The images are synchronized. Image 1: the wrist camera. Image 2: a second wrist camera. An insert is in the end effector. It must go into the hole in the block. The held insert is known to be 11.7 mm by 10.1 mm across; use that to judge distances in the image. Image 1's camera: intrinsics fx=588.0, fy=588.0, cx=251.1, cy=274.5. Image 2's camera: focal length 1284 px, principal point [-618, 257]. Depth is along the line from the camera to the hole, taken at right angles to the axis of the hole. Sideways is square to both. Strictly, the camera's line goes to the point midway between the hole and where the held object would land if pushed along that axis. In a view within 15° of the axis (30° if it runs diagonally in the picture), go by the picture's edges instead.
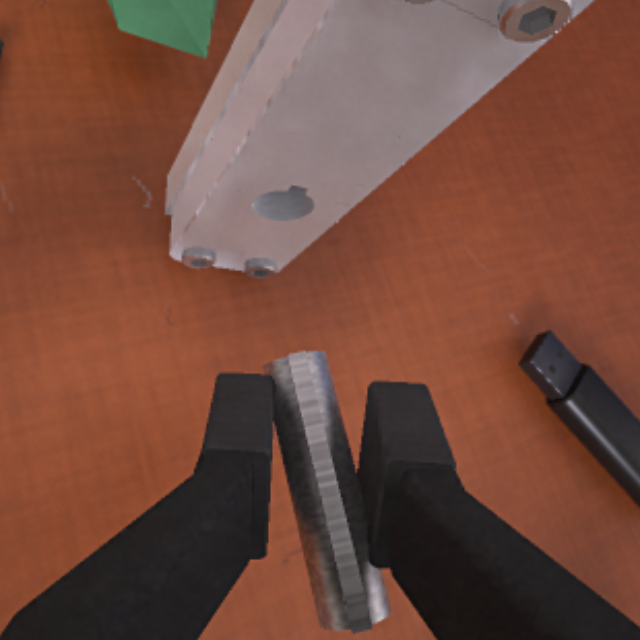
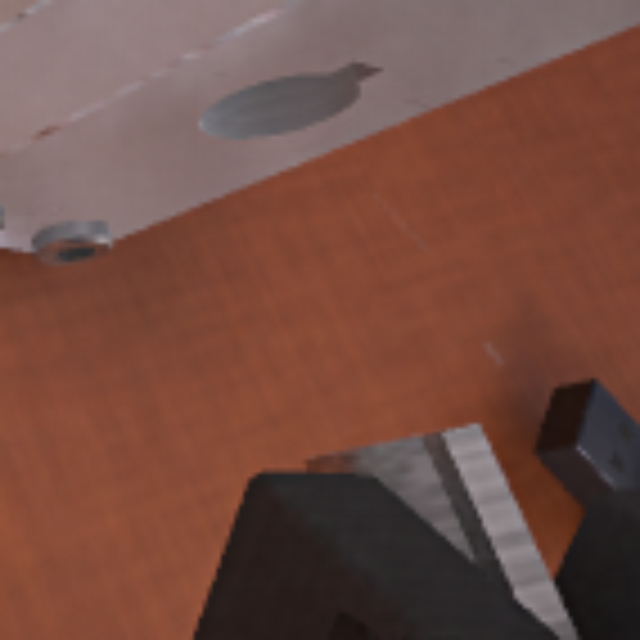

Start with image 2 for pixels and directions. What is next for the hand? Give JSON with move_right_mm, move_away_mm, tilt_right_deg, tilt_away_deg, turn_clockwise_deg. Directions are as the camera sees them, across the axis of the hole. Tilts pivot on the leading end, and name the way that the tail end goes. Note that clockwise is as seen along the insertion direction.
{"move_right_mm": -0.8, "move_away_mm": -1.4, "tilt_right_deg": -7, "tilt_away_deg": -12, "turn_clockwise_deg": 23}
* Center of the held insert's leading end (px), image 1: [293, 359]
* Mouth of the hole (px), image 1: [283, 206]
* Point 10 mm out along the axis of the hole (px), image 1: [283, 260]
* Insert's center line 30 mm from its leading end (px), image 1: [343, 569]
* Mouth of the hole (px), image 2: [278, 107]
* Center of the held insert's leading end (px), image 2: [385, 442]
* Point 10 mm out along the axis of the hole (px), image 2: [311, 225]
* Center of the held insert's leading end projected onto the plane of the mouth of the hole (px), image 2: [292, 111]
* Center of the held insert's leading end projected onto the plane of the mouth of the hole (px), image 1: [291, 208]
